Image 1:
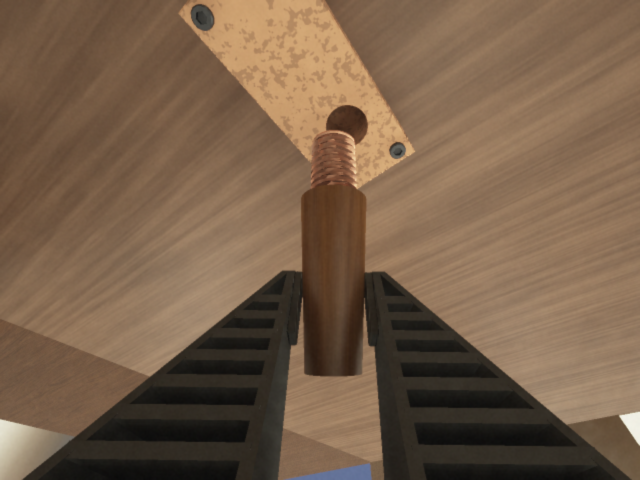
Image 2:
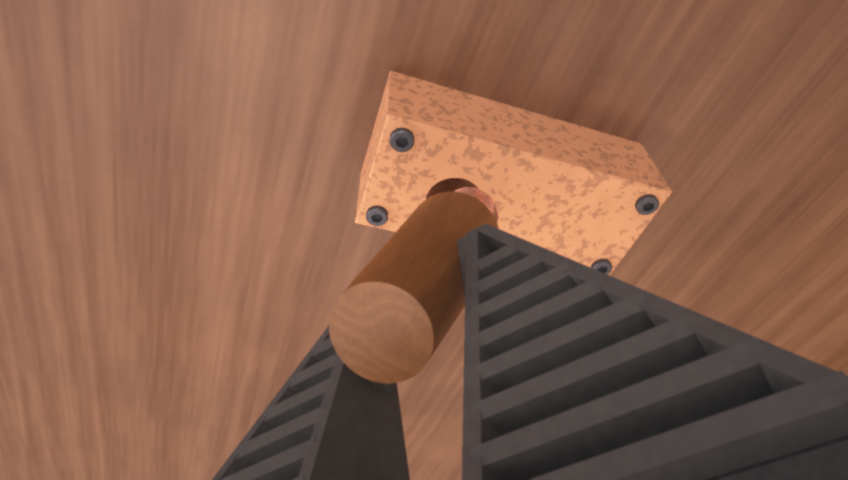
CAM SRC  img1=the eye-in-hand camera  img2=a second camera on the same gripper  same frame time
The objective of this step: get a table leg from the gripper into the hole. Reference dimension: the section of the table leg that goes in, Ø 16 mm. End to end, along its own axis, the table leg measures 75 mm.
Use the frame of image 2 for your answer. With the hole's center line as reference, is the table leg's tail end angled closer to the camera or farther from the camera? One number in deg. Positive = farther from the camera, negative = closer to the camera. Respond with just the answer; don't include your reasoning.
-27
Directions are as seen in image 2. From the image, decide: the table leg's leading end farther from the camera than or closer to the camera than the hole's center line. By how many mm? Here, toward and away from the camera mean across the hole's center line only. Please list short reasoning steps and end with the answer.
Image 2: leading end at (470, 215), hole at (453, 201)
Image 1: leading end at (333, 143), hole at (346, 127)
Let g be the gap along the axis, d the offset away from image 2's camera, and s the offset to the right in image 2
s ≈ 4.1 mm
In image 2 it looks 4.4 mm out along the axis: 0.6 g + 0.8 d - 0.02 s = 4.4
In image 1 it looks 4.8 mm out along the axis: 0.34 g - 0.75 d - 0.56 s = 4.8
Solving: g = 12.5 mm, d = -3.8 mm
Final answer: Closer, 3.8 mm
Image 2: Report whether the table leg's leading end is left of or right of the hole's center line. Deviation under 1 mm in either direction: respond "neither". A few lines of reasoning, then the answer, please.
Leading end at (470, 215), hole at (453, 201)
Gap along the axis ≈ 12.4 mm
Pushed straight in, it lands at (466, 189)
Its miss has a component of 14.1 px right
Scale that way ≈ 3.47 px/mm
Offset = 14.1 / 3.47 = 4.1 mm
Final answer: Right
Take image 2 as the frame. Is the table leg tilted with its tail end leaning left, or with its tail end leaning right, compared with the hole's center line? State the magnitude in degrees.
Left, 12 deg
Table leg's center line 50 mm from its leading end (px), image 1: (333, 281)
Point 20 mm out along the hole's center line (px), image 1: (349, 148)
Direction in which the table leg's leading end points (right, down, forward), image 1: [0.00, -0.94, 0.35]
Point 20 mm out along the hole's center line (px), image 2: (458, 246)
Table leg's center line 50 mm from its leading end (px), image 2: (423, 276)
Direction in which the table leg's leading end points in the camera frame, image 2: [0.25, -0.26, 0.93]
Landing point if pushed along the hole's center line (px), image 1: (333, 130)
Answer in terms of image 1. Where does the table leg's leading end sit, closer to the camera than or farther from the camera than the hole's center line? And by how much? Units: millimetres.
Farther, 0.9 mm
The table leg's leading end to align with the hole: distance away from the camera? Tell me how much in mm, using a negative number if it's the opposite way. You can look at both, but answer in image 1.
-0.9
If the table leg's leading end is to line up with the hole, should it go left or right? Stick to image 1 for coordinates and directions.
Right
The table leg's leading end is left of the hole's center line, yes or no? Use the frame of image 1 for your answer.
Yes
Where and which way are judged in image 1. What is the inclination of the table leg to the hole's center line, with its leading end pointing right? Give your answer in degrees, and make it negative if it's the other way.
4
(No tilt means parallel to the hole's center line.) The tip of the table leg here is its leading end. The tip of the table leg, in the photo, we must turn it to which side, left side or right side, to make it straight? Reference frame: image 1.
left
